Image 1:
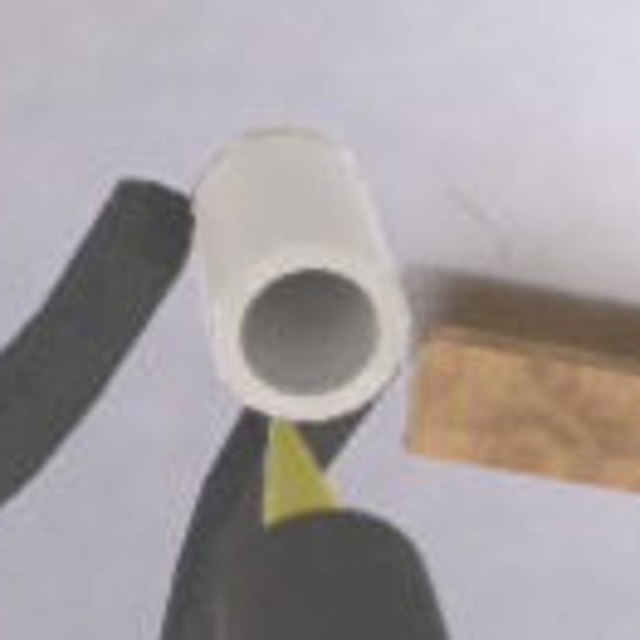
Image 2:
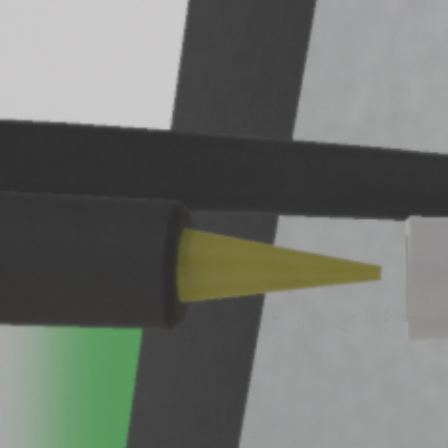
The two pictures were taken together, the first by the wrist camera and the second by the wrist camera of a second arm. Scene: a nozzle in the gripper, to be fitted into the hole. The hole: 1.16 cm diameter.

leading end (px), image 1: [279, 425]
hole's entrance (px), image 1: [310, 333]
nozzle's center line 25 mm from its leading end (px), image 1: [323, 605]
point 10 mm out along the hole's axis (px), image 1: [324, 389]
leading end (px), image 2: [381, 273]
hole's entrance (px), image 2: [406, 278]
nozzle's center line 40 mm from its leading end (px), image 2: [35, 259]
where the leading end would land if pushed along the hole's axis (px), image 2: [407, 273]
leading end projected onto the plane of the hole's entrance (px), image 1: [276, 407]
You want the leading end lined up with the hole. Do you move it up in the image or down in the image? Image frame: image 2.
down
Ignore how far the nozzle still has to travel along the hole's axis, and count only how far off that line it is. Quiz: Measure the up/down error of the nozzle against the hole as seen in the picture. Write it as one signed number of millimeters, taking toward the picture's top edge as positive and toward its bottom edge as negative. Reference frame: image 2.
+0.7 mm
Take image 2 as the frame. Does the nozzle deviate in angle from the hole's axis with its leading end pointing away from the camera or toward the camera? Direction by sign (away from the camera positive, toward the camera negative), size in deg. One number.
1
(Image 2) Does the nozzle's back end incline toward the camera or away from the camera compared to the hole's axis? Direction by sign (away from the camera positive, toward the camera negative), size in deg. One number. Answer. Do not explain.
-1
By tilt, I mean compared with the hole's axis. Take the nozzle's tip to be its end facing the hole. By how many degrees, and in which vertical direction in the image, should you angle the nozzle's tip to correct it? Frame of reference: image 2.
3° up
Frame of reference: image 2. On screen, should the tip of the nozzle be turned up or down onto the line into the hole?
up
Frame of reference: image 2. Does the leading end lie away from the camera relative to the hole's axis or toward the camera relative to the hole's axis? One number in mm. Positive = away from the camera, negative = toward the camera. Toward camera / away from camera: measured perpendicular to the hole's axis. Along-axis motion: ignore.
-7.1
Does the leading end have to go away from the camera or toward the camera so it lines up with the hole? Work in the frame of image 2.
away
